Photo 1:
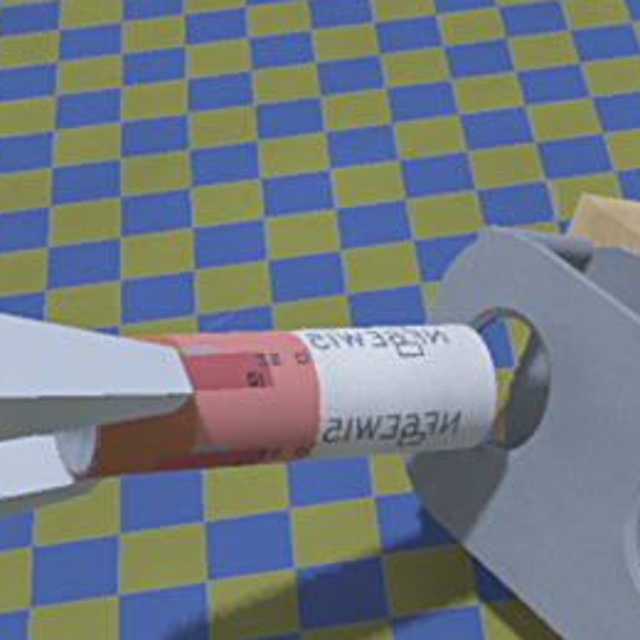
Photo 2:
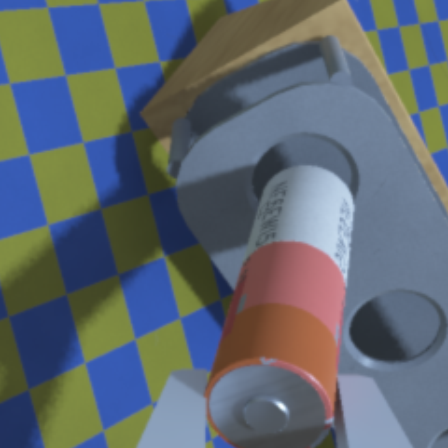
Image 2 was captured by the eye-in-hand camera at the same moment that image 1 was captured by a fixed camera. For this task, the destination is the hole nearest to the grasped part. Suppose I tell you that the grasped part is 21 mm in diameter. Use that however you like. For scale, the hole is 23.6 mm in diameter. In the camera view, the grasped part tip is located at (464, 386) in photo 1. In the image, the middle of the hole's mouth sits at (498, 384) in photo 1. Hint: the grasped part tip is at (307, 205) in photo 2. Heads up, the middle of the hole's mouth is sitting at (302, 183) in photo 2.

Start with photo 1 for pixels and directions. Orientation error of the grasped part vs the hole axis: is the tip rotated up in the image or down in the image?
Up
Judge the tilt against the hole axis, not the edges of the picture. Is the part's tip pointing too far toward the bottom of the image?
No
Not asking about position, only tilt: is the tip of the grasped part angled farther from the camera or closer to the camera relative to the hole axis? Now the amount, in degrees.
9° closer
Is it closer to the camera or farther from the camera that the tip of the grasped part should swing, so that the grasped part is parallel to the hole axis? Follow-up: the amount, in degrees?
9° farther
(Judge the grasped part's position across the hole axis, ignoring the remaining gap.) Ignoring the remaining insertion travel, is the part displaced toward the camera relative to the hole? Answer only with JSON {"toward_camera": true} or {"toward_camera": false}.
{"toward_camera": true}
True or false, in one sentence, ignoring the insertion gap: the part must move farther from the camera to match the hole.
True, it must move farther from the camera.
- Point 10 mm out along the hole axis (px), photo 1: (455, 382)
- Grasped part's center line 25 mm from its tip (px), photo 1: (336, 394)
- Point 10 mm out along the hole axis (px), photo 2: (305, 204)
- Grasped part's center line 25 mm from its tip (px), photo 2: (295, 263)
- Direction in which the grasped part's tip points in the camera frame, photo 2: [0.19, -0.47, 0.86]
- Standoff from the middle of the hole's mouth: 0.0089 m
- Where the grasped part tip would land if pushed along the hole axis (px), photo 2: (303, 187)
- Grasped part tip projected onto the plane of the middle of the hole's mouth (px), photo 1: (501, 388)
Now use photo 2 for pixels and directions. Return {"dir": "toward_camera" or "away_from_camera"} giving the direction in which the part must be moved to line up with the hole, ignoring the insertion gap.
{"dir": "toward_camera"}
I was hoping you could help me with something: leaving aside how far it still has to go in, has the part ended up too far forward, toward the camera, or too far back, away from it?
back
